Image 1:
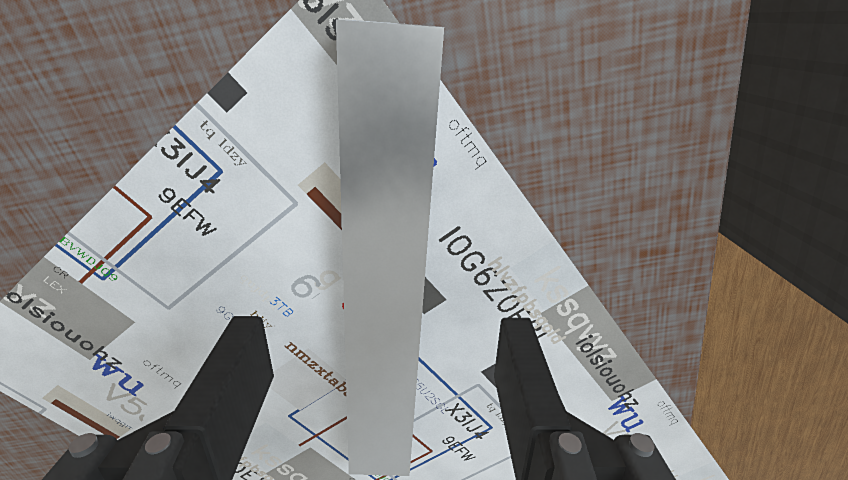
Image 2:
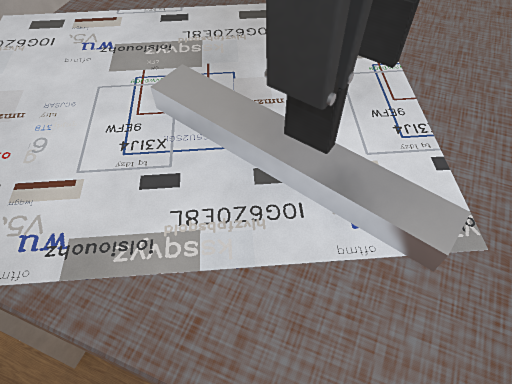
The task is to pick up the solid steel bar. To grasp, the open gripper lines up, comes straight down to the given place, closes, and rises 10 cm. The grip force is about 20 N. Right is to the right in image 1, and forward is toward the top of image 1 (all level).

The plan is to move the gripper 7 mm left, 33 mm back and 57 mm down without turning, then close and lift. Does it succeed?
No

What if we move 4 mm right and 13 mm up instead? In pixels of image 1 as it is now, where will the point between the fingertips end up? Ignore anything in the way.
(393, 379)

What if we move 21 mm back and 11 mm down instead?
(388, 370)
